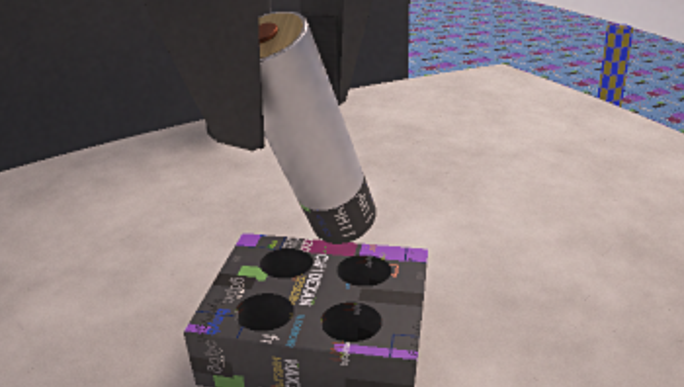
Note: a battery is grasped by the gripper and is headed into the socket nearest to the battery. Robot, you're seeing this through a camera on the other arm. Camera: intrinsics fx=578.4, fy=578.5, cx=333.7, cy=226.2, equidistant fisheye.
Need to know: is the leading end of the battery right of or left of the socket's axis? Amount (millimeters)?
left, 2.3 mm

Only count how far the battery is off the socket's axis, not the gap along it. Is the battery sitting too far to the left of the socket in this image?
Yes

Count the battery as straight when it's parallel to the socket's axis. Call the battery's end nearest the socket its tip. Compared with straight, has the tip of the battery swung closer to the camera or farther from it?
farther

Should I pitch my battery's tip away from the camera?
No.

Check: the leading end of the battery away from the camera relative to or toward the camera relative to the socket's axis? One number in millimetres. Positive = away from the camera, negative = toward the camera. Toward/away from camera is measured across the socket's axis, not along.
-4.4

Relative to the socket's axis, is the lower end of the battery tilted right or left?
right

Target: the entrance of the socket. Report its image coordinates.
[351, 321]

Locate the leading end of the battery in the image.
[344, 217]

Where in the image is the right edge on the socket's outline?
[382, 321]

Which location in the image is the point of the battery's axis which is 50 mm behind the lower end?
[291, 98]

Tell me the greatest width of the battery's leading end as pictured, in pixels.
66 px

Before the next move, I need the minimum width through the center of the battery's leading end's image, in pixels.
50 px

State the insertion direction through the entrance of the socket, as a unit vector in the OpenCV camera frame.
[0.02, 0.86, 0.51]

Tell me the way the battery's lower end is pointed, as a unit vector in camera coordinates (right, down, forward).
[0.28, 0.60, 0.75]

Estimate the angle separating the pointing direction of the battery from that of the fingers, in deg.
26 deg

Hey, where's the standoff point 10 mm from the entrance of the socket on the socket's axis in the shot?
[351, 299]

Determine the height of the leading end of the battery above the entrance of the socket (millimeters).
46.2 mm

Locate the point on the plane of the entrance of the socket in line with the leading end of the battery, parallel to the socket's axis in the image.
[344, 329]

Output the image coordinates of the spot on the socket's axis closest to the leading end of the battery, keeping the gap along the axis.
[351, 210]
